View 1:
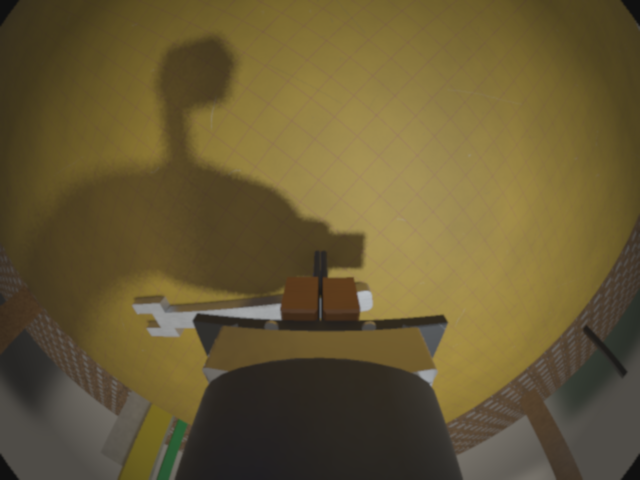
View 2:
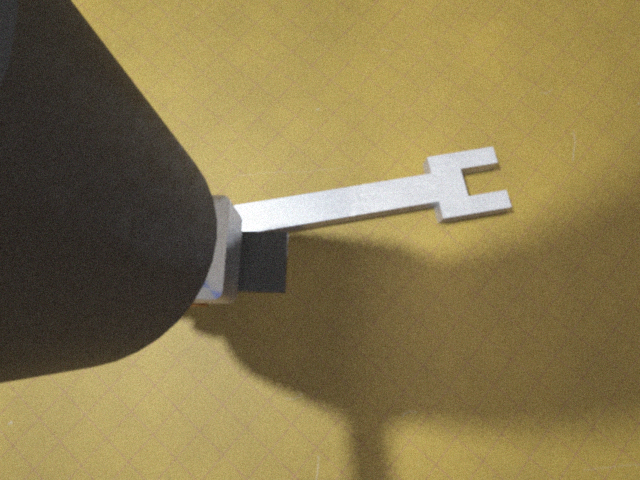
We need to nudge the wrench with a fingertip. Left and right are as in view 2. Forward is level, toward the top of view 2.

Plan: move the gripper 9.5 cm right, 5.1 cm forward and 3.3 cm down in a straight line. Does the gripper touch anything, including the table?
Yes.
